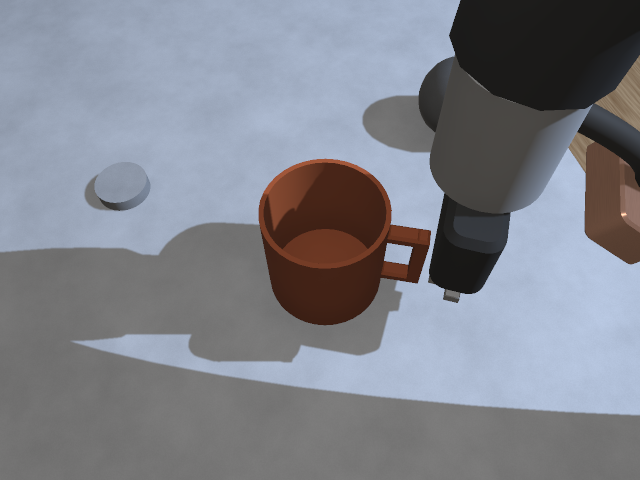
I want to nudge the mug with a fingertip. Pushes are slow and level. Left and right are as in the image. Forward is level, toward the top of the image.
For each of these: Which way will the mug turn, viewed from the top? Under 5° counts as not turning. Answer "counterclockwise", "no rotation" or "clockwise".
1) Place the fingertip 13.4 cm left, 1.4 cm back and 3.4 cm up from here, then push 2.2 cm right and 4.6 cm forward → clockwise
